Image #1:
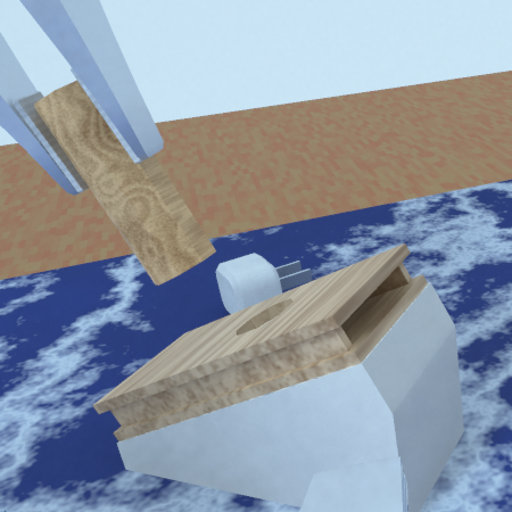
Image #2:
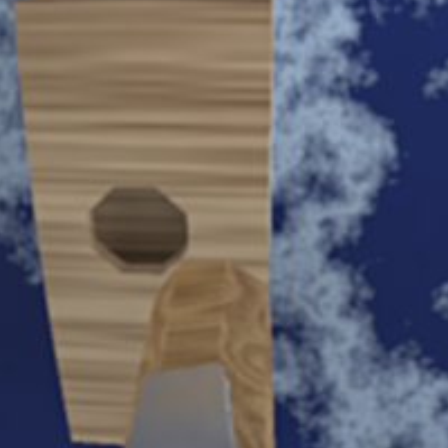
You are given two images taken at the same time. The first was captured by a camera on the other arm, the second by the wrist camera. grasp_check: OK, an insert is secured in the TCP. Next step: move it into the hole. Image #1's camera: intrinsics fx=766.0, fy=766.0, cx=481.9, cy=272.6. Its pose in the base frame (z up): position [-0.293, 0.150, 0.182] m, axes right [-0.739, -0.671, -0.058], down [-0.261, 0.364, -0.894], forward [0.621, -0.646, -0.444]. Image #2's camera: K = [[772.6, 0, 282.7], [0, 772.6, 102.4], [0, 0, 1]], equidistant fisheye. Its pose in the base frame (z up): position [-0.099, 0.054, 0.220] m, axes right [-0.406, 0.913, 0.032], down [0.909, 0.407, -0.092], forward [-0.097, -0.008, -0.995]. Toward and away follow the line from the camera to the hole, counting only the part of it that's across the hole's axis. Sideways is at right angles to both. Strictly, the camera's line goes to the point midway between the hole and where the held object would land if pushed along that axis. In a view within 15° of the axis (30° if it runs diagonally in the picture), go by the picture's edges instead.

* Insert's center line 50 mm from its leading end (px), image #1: x=91, y=125
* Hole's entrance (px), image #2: x=138, y=231

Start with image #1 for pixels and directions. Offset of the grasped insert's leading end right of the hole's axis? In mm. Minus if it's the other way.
-12

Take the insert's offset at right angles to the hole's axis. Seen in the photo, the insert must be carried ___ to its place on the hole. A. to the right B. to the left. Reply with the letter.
A
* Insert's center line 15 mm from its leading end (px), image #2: x=208, y=360

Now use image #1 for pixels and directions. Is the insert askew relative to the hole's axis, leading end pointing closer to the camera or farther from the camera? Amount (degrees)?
0 deg
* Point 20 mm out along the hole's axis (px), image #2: x=124, y=282
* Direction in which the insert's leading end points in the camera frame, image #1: [0.46, 0.85, 0.27]

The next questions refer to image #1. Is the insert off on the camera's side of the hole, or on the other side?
the camera's side

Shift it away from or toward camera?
Away
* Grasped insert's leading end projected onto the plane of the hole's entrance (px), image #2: x=220, y=230
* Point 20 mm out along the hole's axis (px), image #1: x=232, y=267
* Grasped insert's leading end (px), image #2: x=213, y=308
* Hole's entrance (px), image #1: x=264, y=316
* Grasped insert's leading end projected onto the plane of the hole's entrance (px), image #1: x=235, y=342
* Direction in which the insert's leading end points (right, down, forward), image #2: [-0.03, -0.35, 0.94]
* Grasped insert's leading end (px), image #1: x=186, y=268
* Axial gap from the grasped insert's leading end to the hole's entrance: 28 mm
